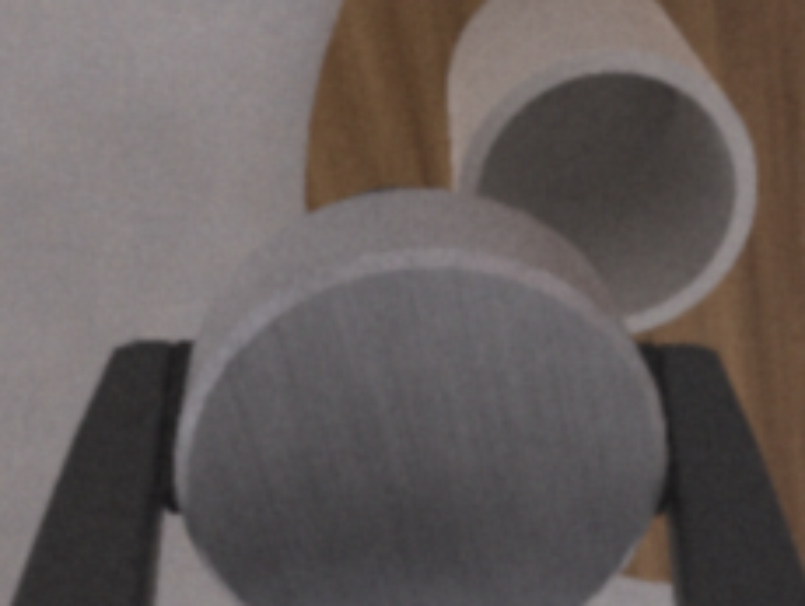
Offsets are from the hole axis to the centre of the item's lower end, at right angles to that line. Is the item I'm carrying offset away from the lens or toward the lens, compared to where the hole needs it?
It's offset away from the lens.
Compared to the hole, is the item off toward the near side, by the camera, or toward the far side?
Toward the far side, 2 mm.
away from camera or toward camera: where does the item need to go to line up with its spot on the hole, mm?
toward camera, 2 mm
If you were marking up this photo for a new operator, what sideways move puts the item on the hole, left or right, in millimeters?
Right, 22 mm
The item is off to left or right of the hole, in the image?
Left
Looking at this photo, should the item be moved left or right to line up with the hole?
It should be moved right.
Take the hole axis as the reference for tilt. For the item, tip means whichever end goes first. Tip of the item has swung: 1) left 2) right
1
